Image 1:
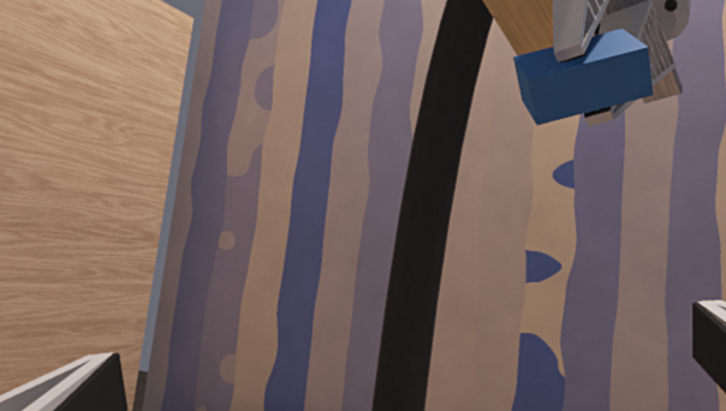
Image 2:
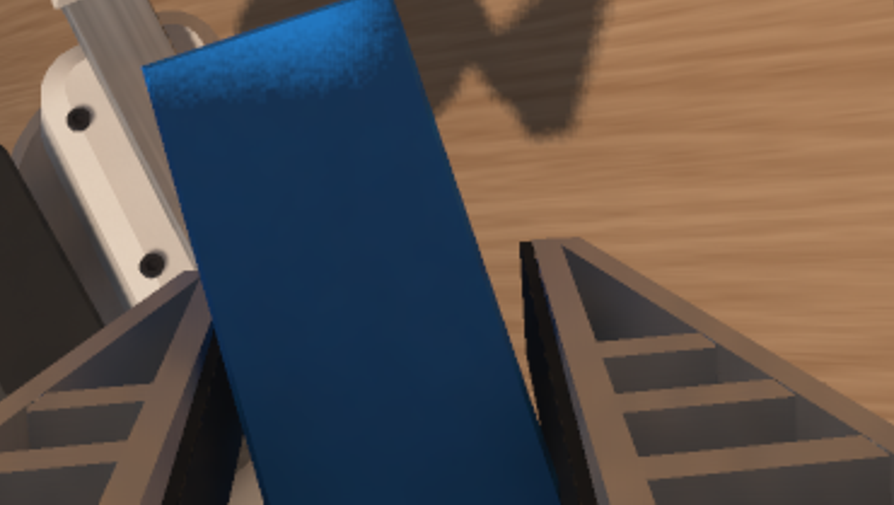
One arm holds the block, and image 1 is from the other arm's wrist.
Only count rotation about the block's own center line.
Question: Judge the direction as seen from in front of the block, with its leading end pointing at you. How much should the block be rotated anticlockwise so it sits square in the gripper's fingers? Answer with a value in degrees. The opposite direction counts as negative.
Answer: +15

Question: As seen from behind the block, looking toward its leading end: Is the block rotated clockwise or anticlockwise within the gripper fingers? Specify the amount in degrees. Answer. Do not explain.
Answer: 15° anticlockwise

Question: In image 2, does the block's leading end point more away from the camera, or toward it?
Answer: away
